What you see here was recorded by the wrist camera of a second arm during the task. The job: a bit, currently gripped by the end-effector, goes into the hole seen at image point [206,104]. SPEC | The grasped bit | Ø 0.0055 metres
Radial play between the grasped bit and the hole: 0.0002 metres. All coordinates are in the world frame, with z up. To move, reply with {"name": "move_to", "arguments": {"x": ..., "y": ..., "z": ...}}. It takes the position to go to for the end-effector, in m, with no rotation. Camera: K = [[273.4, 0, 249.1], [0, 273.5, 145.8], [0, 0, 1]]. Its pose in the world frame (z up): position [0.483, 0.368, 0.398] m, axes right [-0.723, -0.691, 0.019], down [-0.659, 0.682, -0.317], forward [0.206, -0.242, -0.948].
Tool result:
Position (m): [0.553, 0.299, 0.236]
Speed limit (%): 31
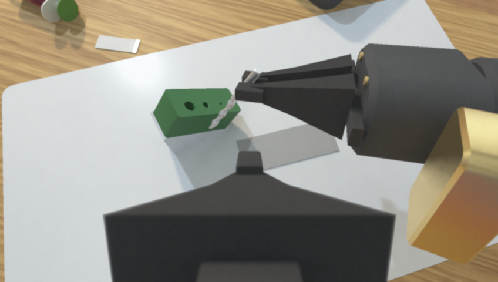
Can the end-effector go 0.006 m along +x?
{"name": "move_to", "arguments": {"x": 0.559, "y": 0.299, "z": 0.236}}
